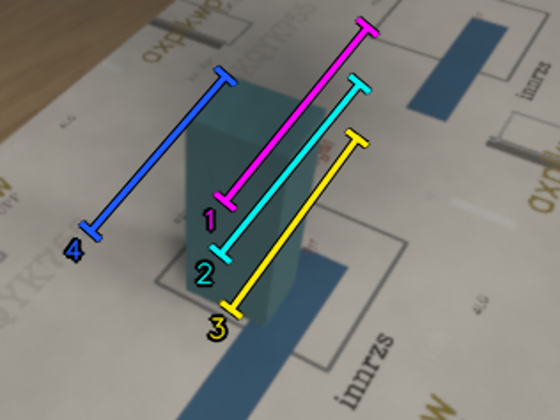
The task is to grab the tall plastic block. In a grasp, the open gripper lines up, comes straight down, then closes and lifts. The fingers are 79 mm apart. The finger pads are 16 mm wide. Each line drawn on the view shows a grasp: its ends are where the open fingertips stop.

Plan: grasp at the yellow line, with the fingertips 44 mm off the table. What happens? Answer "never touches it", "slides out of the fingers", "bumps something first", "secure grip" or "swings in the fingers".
secure grip
